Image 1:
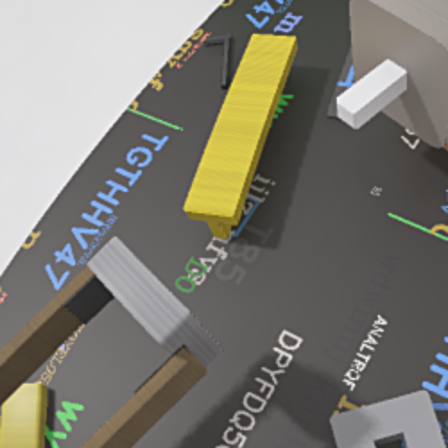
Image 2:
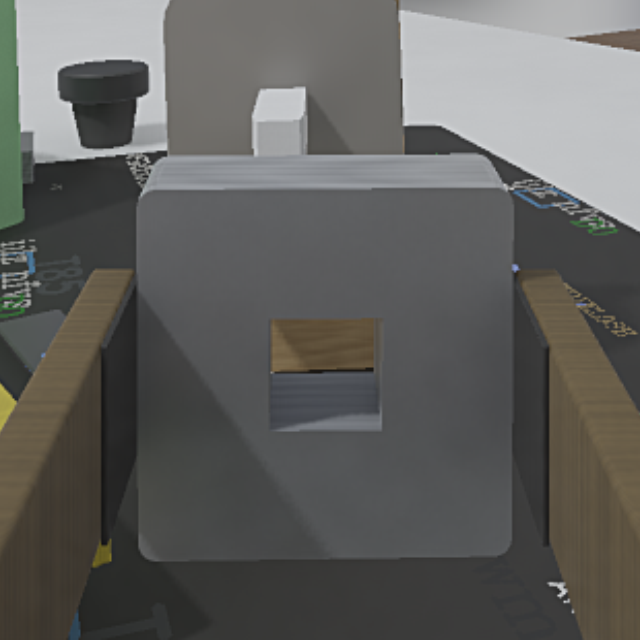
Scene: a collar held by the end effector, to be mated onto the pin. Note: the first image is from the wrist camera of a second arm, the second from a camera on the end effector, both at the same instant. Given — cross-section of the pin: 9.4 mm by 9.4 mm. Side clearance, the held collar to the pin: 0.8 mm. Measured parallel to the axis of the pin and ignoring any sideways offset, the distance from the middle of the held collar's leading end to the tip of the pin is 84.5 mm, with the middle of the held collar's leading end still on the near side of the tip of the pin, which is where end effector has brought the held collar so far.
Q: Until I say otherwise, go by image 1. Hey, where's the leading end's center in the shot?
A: (170, 295)

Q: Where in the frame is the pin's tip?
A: (345, 115)

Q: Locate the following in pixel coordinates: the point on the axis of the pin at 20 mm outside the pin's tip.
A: (303, 149)

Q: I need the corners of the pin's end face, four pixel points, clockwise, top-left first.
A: (336, 102), (352, 113), (353, 127), (338, 116)

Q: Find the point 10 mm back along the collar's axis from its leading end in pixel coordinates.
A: (147, 318)

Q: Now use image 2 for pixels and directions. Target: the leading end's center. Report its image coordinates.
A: (322, 322)

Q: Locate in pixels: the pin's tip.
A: (278, 142)

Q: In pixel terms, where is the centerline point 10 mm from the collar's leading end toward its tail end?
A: (325, 365)

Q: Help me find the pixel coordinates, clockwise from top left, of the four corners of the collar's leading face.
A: (152, 155), (492, 153), (491, 487), (153, 491)

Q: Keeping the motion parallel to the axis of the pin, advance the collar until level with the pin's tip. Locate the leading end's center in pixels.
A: (323, 140)

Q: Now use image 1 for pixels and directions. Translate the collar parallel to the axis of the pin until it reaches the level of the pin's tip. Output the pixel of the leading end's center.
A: (362, 127)

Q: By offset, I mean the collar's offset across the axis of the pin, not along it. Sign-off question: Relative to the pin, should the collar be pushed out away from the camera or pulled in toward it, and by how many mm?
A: Out away from the camera, 4 mm

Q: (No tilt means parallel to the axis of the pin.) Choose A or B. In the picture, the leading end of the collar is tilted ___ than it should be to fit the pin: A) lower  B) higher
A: B

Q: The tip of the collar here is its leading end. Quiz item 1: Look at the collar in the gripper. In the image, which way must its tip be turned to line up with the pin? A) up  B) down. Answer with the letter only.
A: B

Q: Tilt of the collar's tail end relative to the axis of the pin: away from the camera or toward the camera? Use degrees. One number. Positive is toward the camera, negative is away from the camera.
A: -1

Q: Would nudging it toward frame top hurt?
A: No

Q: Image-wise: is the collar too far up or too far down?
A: Too far down

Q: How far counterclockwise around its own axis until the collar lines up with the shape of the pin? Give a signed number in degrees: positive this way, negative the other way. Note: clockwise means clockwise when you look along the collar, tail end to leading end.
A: 2

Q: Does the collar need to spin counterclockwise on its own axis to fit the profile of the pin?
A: yes
